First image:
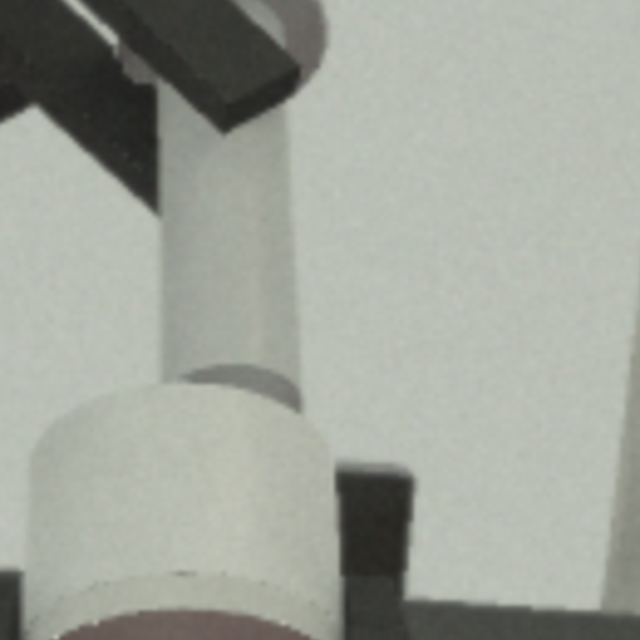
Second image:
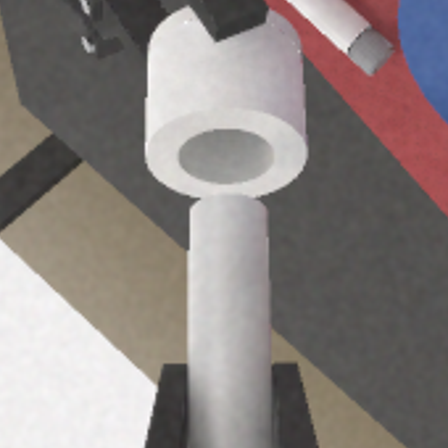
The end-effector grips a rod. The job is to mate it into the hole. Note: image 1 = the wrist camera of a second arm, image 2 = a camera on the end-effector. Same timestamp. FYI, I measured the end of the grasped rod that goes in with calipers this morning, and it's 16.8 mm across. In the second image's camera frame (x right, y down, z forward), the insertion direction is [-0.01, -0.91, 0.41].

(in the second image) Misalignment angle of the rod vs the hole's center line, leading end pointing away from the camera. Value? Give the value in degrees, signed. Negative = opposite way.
0
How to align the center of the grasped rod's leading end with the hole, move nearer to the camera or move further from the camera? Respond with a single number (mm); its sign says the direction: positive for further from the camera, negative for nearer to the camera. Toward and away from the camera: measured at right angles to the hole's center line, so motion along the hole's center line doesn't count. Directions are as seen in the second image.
-6.0
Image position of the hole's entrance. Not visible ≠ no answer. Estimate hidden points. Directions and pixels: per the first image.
(181, 478)
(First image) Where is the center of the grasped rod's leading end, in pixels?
(231, 409)
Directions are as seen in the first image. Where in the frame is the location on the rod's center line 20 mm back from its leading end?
(227, 278)
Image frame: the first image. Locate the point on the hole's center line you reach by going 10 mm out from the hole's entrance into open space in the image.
(180, 407)
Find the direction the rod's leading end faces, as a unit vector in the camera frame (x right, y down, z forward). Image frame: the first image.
[0.00, 0.86, -0.52]
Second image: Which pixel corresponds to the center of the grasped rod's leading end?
(228, 214)
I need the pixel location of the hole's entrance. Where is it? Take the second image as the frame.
(226, 157)
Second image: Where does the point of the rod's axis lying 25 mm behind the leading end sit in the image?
(229, 319)
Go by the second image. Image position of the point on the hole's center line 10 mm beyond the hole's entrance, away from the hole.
(226, 197)
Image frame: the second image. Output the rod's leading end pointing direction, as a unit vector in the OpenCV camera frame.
[-0.01, -0.91, 0.41]
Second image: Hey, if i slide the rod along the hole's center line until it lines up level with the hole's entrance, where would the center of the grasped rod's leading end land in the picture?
(227, 173)
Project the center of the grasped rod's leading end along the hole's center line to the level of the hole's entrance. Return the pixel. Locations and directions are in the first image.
(233, 482)
